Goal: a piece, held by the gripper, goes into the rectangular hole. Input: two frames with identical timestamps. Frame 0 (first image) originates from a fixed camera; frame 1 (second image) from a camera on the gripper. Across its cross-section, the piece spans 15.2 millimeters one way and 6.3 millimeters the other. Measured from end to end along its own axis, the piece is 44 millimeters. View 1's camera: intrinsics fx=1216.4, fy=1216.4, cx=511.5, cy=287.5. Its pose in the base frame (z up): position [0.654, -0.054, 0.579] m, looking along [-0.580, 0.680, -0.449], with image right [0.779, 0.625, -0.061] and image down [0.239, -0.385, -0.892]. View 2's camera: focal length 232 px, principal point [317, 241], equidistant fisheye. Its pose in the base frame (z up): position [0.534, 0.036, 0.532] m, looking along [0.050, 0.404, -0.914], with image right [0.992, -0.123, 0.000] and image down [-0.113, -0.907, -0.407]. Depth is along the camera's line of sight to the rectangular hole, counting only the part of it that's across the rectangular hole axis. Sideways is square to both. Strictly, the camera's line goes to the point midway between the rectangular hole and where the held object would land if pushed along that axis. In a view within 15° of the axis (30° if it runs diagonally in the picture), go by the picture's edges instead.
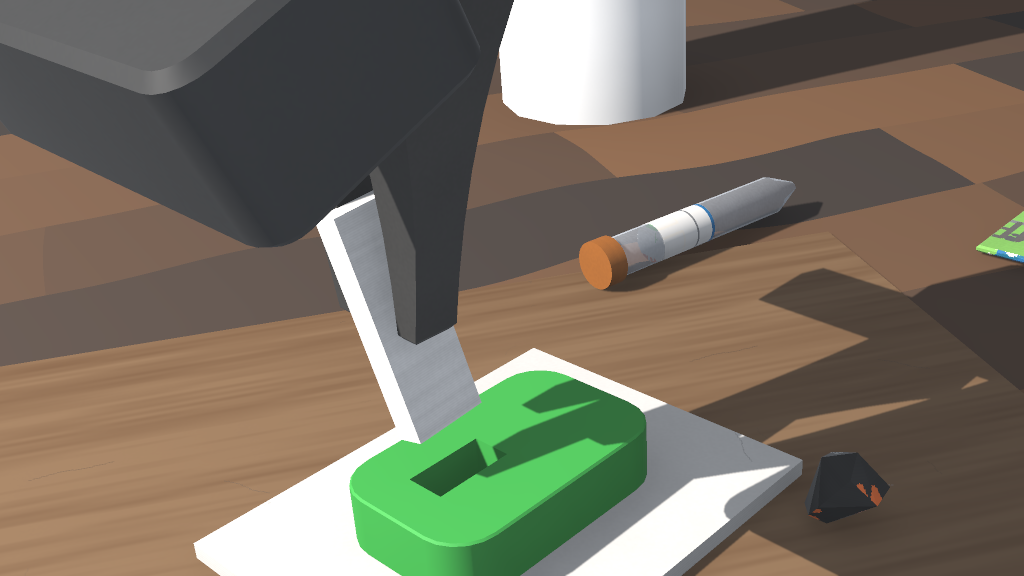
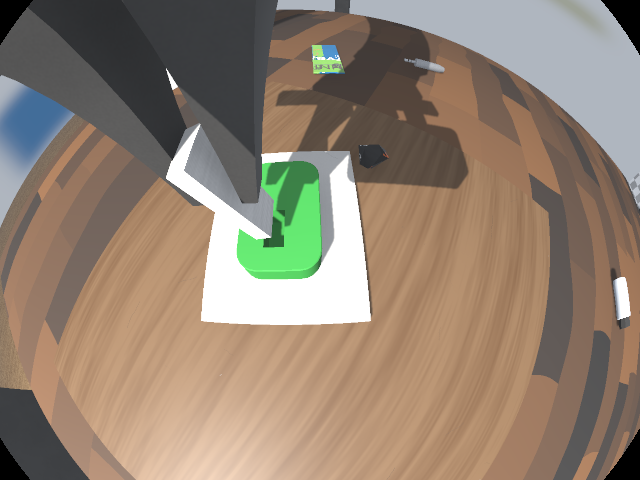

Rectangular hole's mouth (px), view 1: [458, 466]
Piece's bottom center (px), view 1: [441, 420]
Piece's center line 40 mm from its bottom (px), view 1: [366, 222]
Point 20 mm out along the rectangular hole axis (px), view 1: [449, 375]
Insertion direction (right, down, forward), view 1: [0.06, 0.89, 0.45]
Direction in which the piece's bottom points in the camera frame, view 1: [0.31, 0.90, 0.31]
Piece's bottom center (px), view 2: [265, 219]
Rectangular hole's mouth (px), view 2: [274, 227]
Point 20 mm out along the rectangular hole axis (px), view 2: [264, 201]
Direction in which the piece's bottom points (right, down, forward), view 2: [0.27, 0.31, 0.91]
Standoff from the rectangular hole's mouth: 10.4 mm
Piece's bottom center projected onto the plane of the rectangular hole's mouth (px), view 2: [270, 231]
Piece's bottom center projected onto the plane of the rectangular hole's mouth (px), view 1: [446, 467]

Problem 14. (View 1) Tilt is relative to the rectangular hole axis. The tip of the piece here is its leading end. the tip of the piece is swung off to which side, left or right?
right

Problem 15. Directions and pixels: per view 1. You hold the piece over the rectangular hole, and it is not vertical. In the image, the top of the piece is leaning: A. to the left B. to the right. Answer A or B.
A

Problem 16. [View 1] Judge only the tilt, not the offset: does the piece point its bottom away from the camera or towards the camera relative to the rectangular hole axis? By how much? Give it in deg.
Towards, 9°

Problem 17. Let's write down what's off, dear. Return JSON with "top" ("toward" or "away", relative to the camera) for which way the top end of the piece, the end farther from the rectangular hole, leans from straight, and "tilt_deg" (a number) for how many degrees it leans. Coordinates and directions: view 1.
{"top": "away", "tilt_deg": 9}

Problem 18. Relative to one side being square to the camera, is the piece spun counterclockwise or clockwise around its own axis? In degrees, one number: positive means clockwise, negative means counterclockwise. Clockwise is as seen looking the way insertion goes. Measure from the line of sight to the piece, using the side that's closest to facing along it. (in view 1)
-31

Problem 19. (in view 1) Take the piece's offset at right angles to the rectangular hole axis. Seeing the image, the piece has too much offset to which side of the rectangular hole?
The left

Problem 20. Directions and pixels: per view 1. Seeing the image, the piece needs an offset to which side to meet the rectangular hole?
The right

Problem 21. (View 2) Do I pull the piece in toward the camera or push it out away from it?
Push it out away from the camera, 0.9 mm.

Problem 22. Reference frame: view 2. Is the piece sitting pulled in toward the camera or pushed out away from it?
Pulled in toward the camera, 0.9 mm.
